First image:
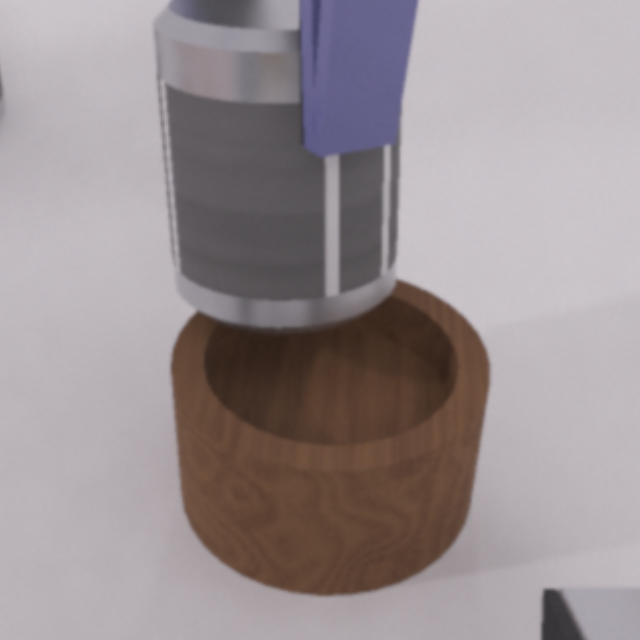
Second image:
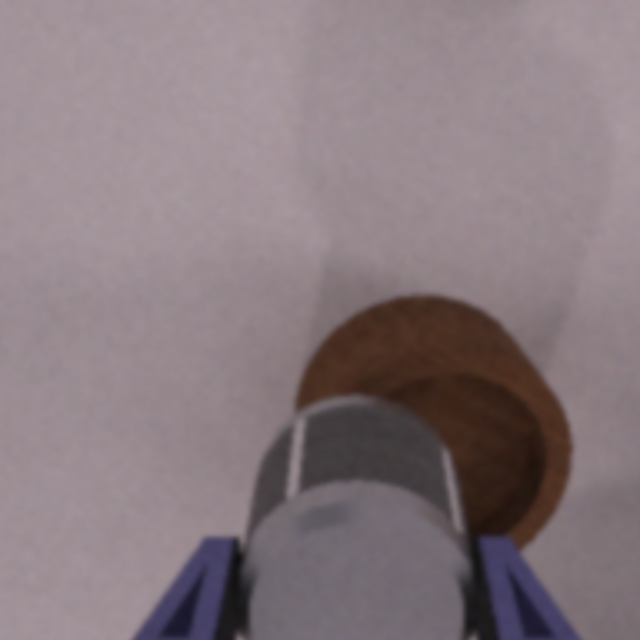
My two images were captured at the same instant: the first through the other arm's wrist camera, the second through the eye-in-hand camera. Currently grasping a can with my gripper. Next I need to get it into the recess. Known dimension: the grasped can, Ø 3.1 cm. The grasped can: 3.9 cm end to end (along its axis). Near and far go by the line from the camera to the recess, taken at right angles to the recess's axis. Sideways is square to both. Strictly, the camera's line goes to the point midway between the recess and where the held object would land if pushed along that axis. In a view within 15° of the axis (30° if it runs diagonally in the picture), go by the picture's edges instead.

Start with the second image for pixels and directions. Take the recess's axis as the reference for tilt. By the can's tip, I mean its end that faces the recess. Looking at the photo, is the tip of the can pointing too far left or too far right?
It's pointing too far right.
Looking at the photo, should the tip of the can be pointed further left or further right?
It should be pointed further left.
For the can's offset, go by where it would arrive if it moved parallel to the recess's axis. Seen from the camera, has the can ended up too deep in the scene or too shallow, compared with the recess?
Too shallow
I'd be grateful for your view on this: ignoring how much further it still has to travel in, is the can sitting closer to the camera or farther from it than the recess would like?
closer
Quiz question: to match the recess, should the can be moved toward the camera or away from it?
Away from it
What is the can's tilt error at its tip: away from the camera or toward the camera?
The tip is off by 6° away from the camera.
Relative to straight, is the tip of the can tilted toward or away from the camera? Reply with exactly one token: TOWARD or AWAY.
AWAY
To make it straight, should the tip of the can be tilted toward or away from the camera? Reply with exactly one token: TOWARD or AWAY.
TOWARD
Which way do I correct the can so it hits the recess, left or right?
right
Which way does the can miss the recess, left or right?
left
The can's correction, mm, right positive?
13.3 mm
